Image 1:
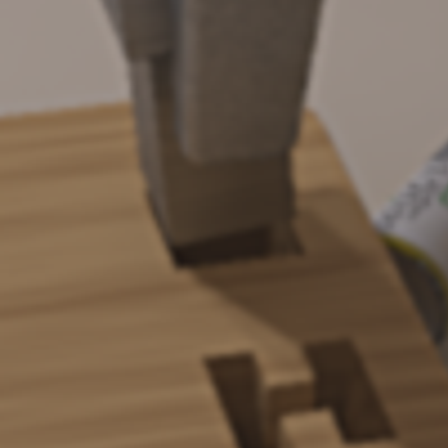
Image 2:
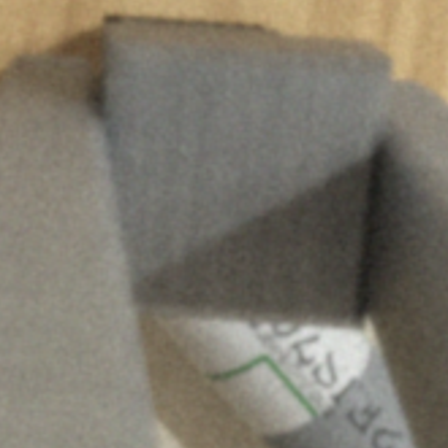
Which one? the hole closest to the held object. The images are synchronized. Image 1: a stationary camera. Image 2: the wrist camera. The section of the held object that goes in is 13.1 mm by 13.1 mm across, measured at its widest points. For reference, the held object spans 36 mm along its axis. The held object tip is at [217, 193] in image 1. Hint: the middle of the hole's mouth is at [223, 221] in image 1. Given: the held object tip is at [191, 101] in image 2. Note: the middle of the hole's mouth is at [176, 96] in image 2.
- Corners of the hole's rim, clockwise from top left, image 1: [143, 190], [269, 175], [305, 254], [175, 270]
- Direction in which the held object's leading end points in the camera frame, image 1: [0.15, 0.80, 0.57]
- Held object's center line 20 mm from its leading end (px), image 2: [215, 145]
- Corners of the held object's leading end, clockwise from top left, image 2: [119, 18], [278, 29], [263, 183], [106, 172]
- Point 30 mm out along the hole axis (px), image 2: [206, 212]
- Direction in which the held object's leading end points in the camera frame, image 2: [0.05, -0.18, 0.98]
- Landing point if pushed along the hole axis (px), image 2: [189, 91]
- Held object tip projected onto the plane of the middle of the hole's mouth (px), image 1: [216, 216]

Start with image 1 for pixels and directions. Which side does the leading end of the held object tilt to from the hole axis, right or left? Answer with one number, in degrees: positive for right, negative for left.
7

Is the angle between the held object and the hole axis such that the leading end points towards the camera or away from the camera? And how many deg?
2° away

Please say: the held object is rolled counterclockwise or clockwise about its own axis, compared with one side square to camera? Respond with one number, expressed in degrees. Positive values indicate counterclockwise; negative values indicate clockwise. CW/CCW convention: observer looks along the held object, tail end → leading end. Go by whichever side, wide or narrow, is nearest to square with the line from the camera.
11

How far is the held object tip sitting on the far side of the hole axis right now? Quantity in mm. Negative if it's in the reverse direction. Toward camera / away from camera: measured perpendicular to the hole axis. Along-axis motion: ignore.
0.8

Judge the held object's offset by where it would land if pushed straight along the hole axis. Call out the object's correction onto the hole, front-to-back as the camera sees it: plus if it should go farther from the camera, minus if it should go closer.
-0.8 mm

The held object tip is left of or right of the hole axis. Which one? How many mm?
0.7 mm left

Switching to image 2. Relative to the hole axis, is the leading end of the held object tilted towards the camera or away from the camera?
Away
